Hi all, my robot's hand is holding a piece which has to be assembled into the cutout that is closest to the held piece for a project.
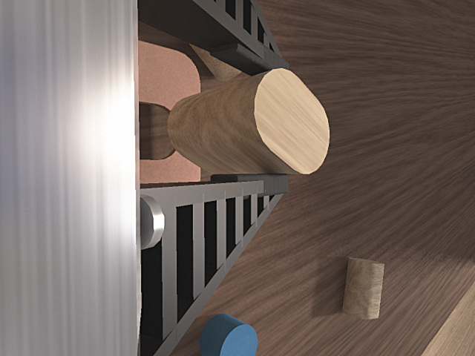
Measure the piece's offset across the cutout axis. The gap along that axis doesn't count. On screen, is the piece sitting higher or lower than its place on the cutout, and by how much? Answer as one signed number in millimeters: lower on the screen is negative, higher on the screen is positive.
-6 mm
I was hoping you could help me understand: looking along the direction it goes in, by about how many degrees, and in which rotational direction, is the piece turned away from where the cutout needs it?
28° clockwise
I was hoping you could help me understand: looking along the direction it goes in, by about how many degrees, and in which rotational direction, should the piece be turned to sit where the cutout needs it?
28° counterclockwise
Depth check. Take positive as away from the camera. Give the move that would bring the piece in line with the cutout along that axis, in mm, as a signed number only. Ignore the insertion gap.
-7
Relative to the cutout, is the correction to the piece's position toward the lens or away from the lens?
Toward the lens
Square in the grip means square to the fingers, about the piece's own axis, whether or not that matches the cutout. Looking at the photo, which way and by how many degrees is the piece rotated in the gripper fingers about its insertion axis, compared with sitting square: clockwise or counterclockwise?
clockwise, 28°
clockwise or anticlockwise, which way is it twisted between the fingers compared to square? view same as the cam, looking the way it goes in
clockwise
